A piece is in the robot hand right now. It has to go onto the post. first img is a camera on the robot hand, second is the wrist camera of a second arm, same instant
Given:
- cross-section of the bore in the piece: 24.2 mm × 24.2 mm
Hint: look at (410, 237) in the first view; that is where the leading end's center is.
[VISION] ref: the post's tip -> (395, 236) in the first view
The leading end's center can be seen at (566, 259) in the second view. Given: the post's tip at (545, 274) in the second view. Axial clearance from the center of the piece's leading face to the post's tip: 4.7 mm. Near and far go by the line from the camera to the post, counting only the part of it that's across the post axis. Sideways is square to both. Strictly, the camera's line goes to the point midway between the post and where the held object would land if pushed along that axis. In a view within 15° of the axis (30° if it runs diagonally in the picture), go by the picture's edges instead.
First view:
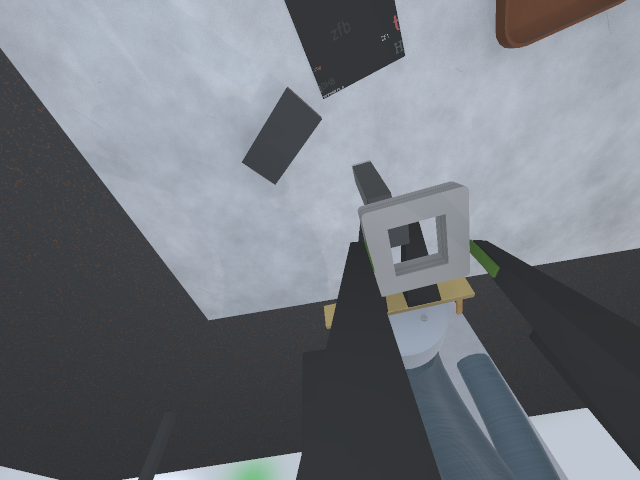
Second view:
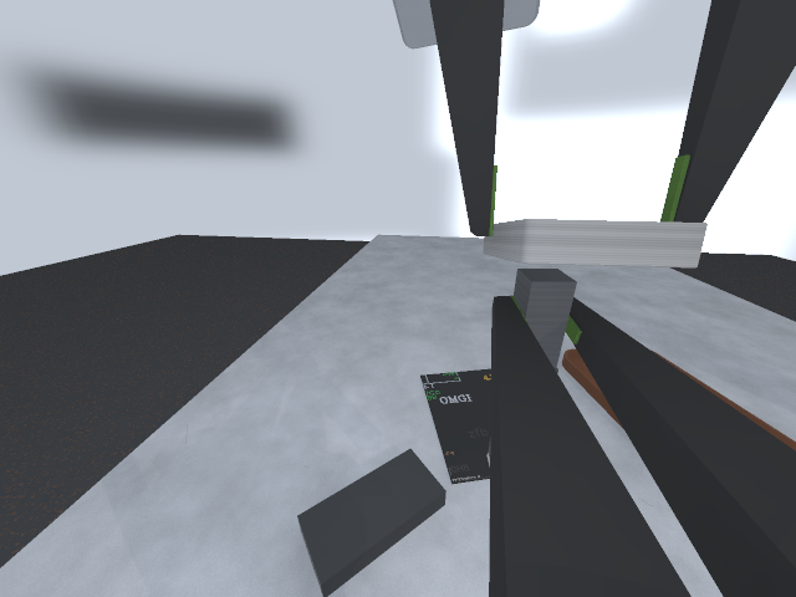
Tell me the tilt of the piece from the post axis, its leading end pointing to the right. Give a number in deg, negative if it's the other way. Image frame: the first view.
-5
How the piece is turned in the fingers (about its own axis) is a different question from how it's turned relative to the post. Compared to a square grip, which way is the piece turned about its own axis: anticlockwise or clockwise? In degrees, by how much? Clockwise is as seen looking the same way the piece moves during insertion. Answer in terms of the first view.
Anticlockwise, 15 deg
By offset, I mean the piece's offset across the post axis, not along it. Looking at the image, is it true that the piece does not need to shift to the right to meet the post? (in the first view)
Yes
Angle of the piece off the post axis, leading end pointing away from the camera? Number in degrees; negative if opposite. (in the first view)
10
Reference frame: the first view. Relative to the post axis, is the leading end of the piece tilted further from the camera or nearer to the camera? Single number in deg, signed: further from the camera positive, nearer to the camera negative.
10
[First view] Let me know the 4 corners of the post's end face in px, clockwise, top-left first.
(380, 228), (408, 221), (409, 243), (383, 249)
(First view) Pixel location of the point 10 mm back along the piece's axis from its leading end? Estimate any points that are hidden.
(419, 246)
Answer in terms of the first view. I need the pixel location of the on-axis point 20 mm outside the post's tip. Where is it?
(409, 263)
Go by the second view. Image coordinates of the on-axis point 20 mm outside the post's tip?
(558, 208)
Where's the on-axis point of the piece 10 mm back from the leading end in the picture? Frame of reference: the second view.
(571, 226)
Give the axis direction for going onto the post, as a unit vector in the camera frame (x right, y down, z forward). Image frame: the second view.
[0.00, 0.91, 0.41]
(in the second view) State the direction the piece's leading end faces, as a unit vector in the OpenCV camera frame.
[-0.02, 0.97, 0.23]
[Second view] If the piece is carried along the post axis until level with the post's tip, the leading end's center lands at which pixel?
(563, 273)
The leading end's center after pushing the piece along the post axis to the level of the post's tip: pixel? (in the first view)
(407, 231)
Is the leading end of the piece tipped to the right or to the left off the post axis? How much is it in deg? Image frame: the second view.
Right, 4 deg
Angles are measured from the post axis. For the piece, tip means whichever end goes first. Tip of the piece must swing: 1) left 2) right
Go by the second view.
1
